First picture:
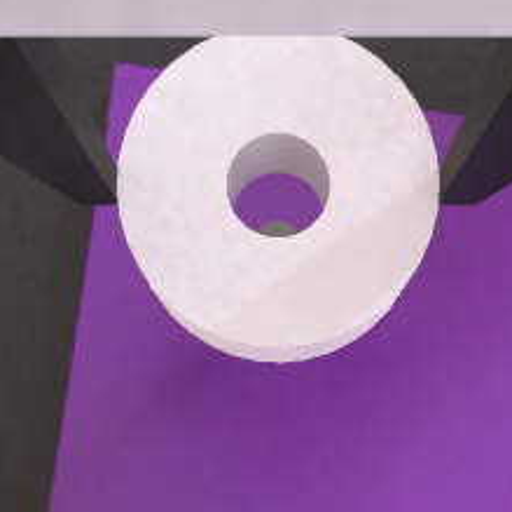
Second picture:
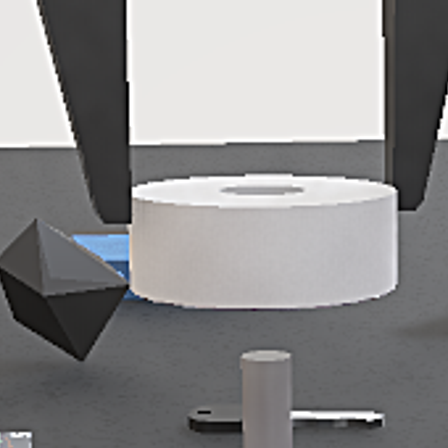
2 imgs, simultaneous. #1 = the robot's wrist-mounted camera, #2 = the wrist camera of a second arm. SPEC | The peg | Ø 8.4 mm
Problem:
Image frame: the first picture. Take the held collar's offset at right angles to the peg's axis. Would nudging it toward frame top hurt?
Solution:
Yes
